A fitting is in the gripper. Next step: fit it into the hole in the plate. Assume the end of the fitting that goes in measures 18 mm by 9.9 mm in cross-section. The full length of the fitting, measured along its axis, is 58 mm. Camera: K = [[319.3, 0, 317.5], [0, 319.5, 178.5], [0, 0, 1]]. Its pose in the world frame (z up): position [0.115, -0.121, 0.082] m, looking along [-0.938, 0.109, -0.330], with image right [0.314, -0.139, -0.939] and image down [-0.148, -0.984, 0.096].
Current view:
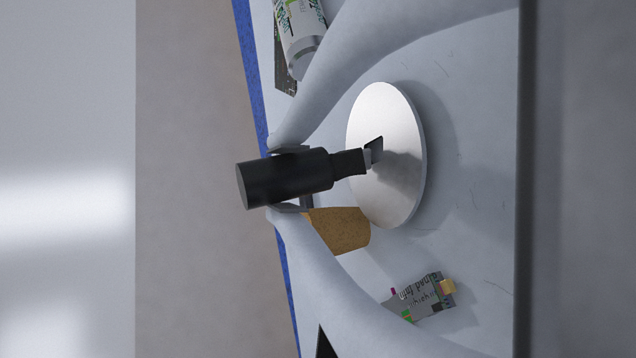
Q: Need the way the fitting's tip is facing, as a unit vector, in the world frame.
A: [0.00, 0.12, -0.99]
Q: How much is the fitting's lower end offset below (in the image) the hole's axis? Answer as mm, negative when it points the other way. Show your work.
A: Tip at [363, 159], hole at [374, 151]
Gap along the axis ≈ 3.9 mm
Pushed straight in, it lands at [370, 158]
Its miss has a component of 6.9 px down in the image
Scale that way ≈ 2.12 px/mm
Offset = 6.9 / 2.12 = 3.3 mm
Answer: +3.3
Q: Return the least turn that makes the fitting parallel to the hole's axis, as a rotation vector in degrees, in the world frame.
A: [-7, 0, 0]
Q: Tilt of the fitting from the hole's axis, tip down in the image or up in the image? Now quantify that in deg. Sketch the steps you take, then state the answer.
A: Tip at [363, 159]
50 mm back along its center line: [260, 182]
If it were straight, that would be at [258, 168]
The difference has a component of 14.3 px down in the image
At about 2.37 px/mm, that's 14.3 / 2.37 = 6.0 mm
Its rear end leans asin(6.0 / 50) = 7° that way, so its tip points up in the image
Answer: up, 7°
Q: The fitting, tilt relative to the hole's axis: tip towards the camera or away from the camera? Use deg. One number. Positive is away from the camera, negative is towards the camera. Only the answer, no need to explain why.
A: +1
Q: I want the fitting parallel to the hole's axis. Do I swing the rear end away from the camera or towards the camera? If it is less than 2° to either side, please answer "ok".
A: ok
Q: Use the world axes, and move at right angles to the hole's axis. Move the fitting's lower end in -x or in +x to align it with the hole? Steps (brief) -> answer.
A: Move down in the image ≈ -3.3 mm, along [-0.18, -0.98, 0.00]
Move away from the camera ≈ -3.6 mm, along [-0.98, 0.18, 0.00]
x: -3.3 × -0.18 + -3.6 × -0.98 = 4.1 mm
Answer: +x
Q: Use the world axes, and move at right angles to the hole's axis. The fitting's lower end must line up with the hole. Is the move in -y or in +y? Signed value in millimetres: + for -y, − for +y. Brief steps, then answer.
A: Move down in the image ≈ -3.3 mm, along [-0.18, -0.98, 0.00]
Move away from the camera ≈ -3.6 mm, along [-0.98, 0.18, 0.00]
y: -3.3 × -0.98 + -3.6 × 0.18 = 2.6 mm
Answer: -2.6
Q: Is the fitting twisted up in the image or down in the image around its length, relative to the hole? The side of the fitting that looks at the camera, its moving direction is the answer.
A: down
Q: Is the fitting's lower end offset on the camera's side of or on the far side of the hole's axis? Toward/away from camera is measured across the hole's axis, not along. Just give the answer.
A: far side
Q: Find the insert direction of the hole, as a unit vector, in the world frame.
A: [0.00, 0.00, -1.00]
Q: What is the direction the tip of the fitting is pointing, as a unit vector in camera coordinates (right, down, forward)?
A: [0.92, -0.22, 0.34]
